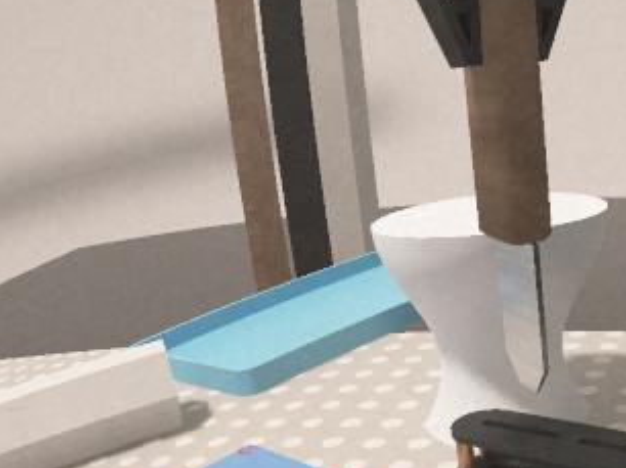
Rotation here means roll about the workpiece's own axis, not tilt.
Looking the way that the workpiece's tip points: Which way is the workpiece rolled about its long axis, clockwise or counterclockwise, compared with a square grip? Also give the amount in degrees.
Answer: 9° clockwise

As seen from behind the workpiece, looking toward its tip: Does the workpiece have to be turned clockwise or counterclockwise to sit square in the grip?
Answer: Counterclockwise

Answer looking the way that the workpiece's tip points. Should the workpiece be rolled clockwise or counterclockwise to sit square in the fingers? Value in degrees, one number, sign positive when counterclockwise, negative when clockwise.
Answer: +9

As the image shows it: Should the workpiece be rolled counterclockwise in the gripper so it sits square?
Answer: Yes
